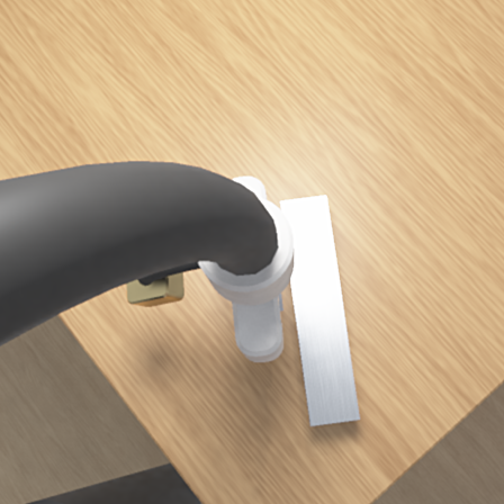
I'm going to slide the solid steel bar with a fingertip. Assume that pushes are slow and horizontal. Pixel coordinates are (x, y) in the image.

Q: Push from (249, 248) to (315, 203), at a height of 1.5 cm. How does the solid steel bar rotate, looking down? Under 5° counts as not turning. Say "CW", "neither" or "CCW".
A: CW
